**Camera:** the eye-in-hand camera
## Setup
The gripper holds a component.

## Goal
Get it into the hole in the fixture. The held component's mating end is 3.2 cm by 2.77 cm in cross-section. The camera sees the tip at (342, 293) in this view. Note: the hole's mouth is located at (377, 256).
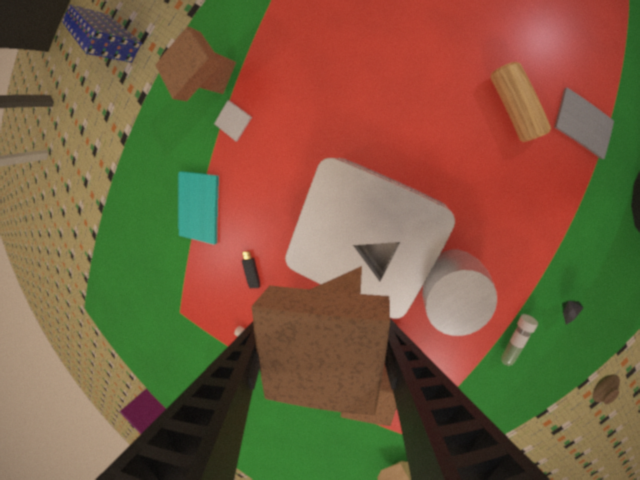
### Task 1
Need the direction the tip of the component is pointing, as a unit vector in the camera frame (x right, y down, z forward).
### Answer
[0.20, -0.26, 0.94]
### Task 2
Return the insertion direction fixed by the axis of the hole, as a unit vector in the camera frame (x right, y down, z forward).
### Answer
[0.29, -0.25, 0.92]
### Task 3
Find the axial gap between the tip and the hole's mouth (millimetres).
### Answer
57.4 mm
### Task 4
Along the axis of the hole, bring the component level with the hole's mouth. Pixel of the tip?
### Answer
(361, 257)
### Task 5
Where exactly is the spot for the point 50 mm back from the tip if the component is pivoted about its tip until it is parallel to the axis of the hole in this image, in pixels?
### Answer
(310, 351)
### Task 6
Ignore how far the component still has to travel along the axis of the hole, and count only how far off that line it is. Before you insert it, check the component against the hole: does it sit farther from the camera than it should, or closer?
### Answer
Farther
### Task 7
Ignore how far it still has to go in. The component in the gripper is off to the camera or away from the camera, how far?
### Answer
Away from the camera, 5.3 mm.
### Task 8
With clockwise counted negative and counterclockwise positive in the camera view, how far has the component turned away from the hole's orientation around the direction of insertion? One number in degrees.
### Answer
+21°
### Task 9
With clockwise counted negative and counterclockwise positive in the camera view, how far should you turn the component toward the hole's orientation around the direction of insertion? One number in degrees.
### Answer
-21°
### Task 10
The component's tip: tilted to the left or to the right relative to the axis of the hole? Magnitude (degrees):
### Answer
Left, 5°
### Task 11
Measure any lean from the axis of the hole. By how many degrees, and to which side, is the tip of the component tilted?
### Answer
5° to the left
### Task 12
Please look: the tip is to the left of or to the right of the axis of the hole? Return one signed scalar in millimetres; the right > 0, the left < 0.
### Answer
-9.9
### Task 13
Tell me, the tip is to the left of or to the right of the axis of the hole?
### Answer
Left
